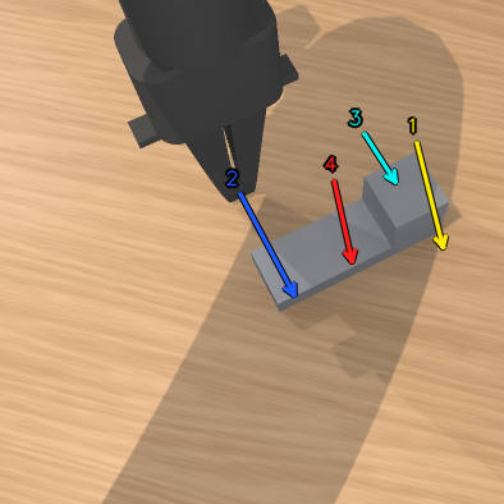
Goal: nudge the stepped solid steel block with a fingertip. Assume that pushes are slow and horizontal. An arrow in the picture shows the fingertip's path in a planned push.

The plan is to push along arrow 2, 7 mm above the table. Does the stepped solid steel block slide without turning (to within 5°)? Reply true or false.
false
